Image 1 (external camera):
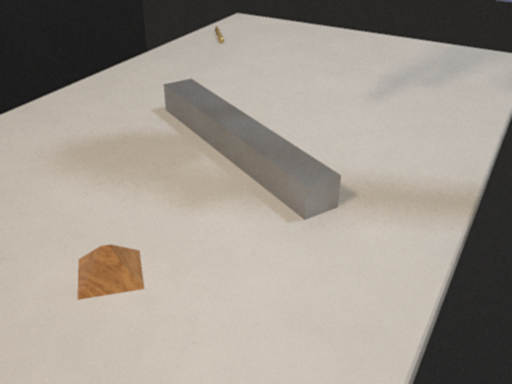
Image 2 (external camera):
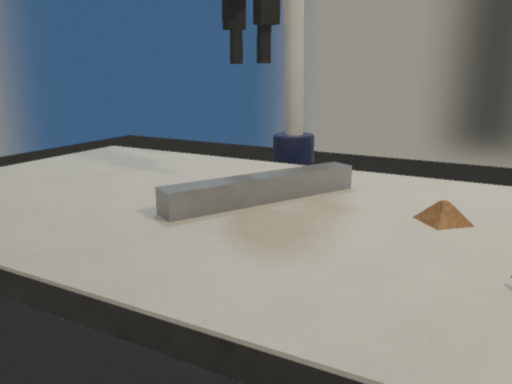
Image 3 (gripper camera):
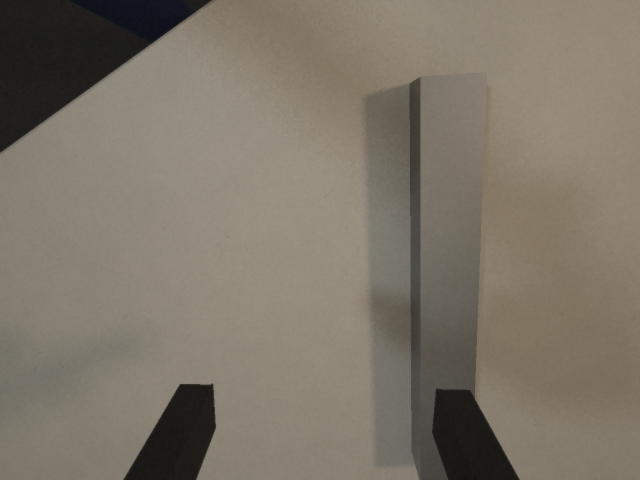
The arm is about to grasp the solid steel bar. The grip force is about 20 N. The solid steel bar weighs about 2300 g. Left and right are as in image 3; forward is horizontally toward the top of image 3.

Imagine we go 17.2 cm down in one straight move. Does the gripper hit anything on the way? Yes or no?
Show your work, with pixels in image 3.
Path of the gripper's tip: [323, 408] to [326, 249]
Height above the table: 16.3 cm to -0.9 cm
After 16.4 cm, a finger hits the table at [375, 243].
Answer: Yes
